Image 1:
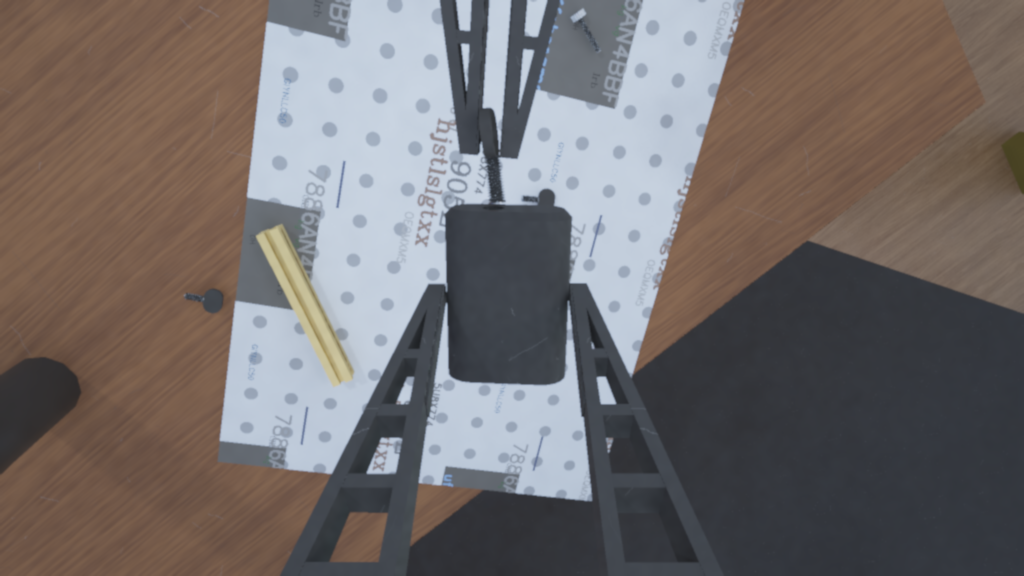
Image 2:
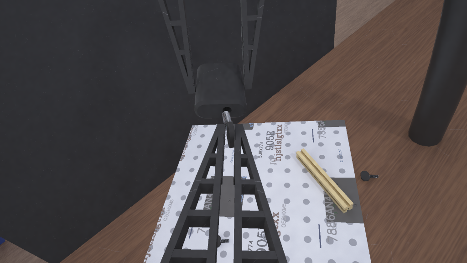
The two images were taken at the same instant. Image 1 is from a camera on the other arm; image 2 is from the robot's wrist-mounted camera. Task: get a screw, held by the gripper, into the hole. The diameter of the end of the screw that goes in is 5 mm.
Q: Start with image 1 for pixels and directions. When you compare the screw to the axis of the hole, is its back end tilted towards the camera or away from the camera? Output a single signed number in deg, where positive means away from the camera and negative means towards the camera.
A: +6
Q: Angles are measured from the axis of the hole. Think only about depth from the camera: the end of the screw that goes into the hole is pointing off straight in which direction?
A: Toward the camera
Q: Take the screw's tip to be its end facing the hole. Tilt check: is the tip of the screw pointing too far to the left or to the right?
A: right
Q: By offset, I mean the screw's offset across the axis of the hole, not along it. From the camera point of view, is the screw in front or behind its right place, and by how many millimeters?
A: Behind, 2 mm
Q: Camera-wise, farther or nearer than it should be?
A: Farther
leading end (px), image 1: [497, 202]
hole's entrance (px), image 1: [493, 207]
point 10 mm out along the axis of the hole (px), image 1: [493, 169]
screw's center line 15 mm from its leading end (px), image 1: [490, 145]
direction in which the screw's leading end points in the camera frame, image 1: [0.10, 0.97, 0.21]
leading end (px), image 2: [225, 113]
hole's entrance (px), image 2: [226, 110]
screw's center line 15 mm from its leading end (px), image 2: [229, 130]
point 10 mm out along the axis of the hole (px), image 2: [227, 120]
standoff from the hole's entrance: 1 mm
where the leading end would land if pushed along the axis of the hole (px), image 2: [225, 112]
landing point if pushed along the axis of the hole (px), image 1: [497, 206]
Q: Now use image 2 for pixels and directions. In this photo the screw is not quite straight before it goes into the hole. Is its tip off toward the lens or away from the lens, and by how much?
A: Toward the lens, 6°
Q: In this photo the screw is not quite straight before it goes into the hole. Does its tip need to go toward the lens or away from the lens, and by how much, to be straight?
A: Away from the lens, 6°
